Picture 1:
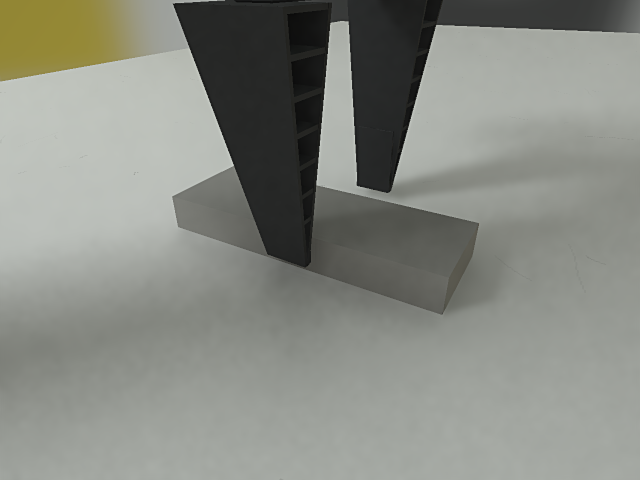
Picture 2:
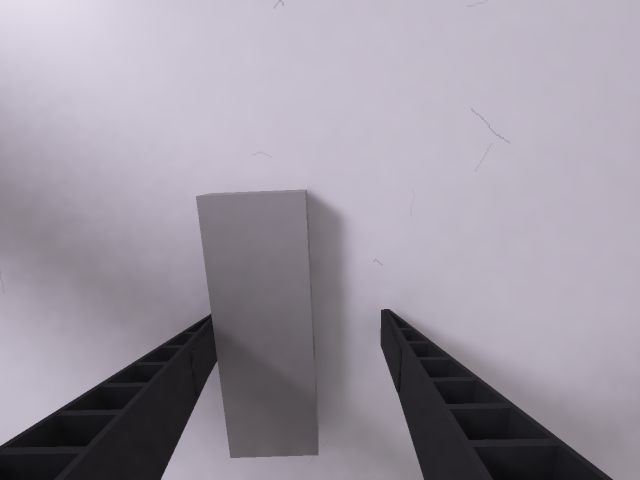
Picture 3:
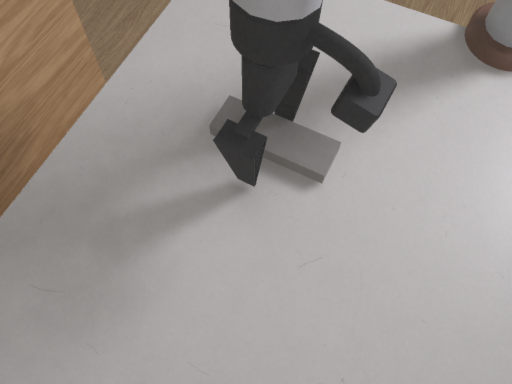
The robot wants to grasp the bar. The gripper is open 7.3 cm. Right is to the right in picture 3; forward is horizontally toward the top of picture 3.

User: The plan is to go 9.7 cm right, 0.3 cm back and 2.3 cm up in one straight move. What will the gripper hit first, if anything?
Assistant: Nothing
